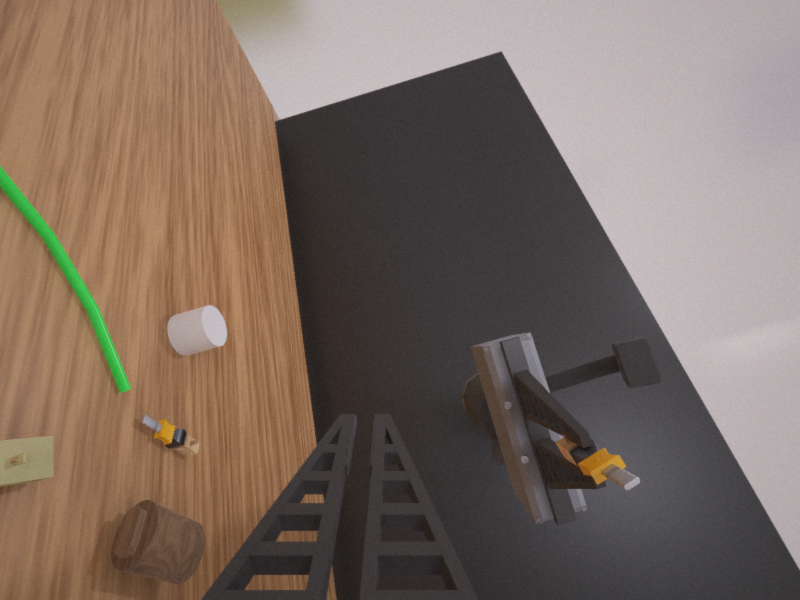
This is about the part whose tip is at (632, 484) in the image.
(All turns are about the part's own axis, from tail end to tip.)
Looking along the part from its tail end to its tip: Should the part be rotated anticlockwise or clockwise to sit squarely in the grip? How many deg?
anticlockwise, 15°
